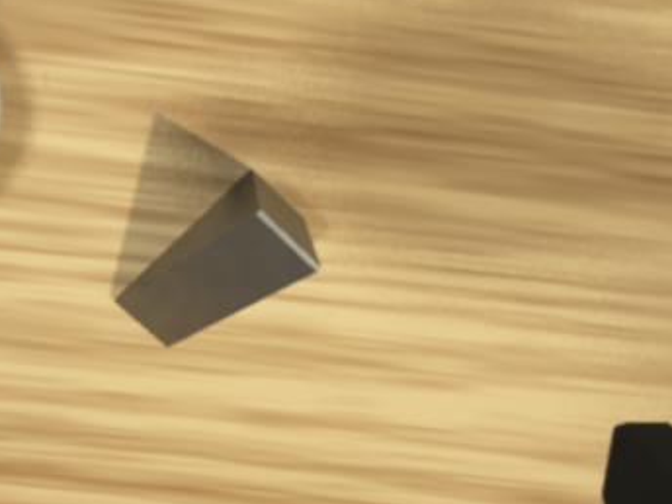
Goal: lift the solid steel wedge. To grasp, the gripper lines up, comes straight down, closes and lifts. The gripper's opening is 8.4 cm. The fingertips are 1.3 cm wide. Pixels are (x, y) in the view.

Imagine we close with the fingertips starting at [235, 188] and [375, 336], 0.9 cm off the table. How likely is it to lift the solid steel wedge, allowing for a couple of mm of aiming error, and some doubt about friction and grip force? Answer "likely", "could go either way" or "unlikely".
could go either way
